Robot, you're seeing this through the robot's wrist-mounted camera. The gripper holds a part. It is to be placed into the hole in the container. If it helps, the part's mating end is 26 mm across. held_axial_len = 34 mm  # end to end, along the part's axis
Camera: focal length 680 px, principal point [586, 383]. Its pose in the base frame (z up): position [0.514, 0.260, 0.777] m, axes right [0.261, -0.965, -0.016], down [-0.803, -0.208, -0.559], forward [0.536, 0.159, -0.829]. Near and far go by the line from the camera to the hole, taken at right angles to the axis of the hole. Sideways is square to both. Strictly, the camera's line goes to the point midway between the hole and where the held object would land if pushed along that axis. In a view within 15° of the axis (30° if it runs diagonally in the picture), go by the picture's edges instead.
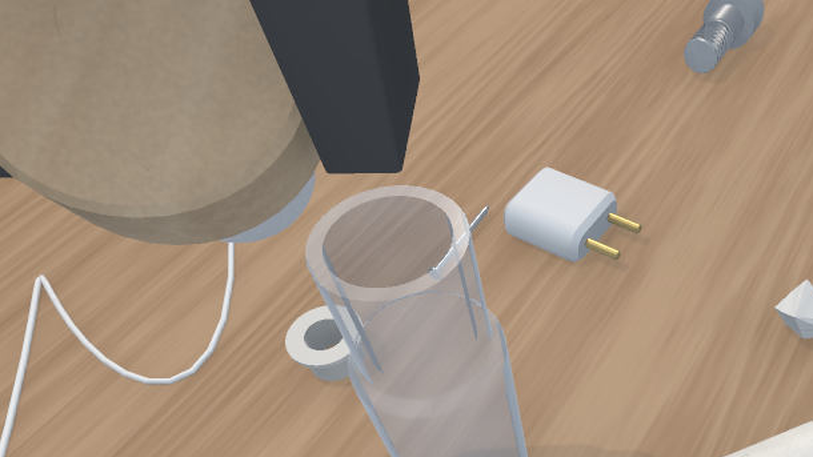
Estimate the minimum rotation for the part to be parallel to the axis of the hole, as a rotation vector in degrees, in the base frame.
[-18, 25, 0]

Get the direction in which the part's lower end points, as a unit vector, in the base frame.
[0.42, 0.31, -0.85]

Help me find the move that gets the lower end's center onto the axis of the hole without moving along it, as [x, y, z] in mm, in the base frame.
[18.4, -8.8, 0.0]

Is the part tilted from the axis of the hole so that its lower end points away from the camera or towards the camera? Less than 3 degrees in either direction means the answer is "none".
Away

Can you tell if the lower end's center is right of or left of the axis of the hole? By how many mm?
18.9 mm left

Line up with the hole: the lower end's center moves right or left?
Right

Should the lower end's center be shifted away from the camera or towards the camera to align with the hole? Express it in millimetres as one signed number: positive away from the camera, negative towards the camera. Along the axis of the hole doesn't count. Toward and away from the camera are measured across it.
7.7

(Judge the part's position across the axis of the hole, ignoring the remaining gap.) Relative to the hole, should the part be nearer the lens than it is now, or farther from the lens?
Farther

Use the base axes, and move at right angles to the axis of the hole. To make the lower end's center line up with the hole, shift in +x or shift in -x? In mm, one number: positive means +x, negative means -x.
18.4

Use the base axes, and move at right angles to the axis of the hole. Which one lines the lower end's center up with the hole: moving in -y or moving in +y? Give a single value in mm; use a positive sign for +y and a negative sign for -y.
-8.8
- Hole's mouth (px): [388, 239]
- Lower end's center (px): [237, 170]
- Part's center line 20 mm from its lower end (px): [185, 109]
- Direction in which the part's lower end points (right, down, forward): [-0.17, 0.08, 0.98]
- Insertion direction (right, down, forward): [0.02, 0.56, 0.83]
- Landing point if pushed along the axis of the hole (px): [306, 297]
